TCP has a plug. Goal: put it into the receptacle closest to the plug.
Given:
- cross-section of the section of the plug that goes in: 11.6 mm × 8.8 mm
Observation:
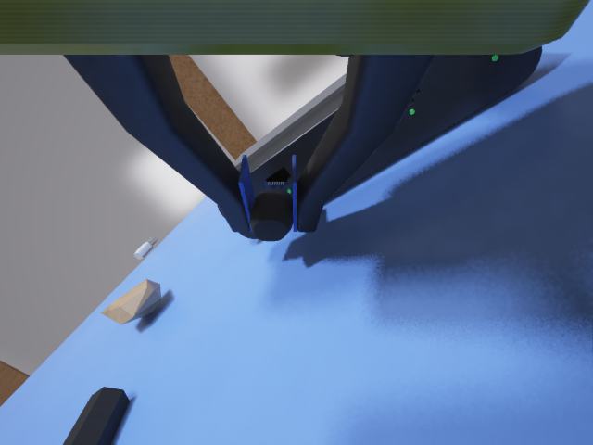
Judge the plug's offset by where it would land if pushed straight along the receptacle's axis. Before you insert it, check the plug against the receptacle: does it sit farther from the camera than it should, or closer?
Farther
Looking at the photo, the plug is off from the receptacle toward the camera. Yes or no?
No
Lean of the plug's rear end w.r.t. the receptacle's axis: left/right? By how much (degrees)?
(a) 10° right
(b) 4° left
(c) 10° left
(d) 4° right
d
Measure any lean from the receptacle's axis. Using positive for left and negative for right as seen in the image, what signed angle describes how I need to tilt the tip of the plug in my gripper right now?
-4°
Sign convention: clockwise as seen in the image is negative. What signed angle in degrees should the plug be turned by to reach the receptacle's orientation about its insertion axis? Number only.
36
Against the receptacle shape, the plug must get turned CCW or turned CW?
CCW
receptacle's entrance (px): x=278, y=178
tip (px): x=276, y=188
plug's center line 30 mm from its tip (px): x=271, y=218
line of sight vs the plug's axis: 24°
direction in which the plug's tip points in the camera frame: [0.00, -0.51, 0.86]
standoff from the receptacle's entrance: 8 mm
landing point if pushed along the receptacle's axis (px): x=278, y=181
